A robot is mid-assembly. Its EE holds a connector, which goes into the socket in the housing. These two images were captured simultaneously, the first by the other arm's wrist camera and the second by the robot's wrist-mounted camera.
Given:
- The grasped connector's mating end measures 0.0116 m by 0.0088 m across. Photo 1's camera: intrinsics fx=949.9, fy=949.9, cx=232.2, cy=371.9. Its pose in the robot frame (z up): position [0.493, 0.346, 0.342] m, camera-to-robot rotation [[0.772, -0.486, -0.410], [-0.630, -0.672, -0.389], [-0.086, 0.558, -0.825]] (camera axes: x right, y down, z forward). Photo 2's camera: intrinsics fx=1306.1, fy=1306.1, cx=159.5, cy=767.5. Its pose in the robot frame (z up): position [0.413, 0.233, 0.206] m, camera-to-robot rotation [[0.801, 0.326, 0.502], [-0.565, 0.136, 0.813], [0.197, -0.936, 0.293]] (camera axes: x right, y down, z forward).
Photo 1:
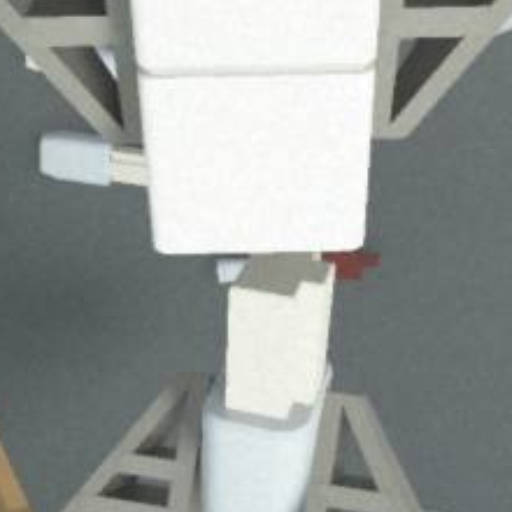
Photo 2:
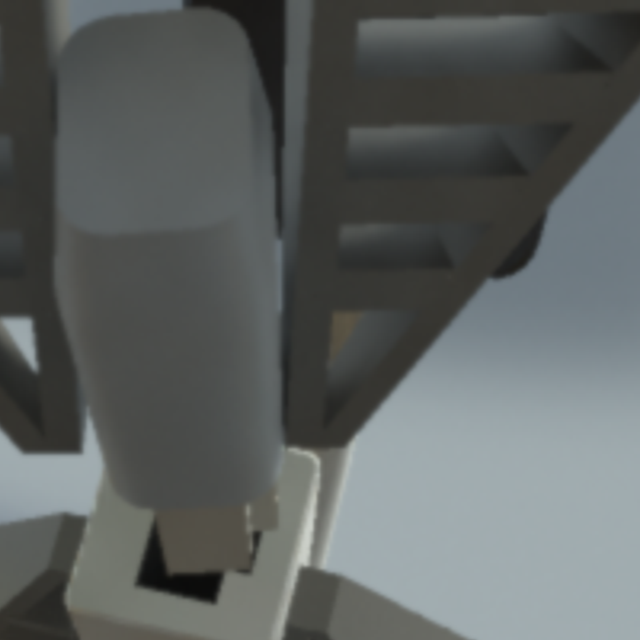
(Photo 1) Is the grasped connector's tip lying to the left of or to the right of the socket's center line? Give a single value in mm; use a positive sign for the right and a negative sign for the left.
1.9

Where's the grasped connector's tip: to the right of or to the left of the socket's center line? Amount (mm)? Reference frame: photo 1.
1.9 mm right

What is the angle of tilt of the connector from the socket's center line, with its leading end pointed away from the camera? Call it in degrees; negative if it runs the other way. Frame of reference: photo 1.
3.3

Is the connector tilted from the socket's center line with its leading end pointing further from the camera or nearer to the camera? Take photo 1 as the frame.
Further

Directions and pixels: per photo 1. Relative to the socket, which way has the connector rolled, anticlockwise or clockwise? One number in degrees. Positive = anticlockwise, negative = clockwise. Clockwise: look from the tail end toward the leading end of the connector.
15.8

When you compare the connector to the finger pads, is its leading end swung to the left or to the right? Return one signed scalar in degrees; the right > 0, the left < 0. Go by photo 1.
4.7

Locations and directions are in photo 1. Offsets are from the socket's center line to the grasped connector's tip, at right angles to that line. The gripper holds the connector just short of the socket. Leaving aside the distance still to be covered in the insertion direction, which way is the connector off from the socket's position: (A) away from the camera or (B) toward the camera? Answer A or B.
A

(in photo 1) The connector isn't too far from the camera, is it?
Yes, it is.
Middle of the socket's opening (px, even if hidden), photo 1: (257, 200)
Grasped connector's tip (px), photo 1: (277, 265)
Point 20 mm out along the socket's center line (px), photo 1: (259, 364)
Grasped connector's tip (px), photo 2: (209, 507)
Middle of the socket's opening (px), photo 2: (193, 530)
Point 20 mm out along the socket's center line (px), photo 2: (181, 419)
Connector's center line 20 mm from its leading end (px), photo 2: (188, 361)
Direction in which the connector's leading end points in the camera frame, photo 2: [0.10, 0.29, 0.95]
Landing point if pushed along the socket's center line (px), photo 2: (211, 545)
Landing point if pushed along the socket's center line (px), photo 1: (277, 195)

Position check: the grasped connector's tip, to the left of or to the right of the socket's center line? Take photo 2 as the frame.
Right
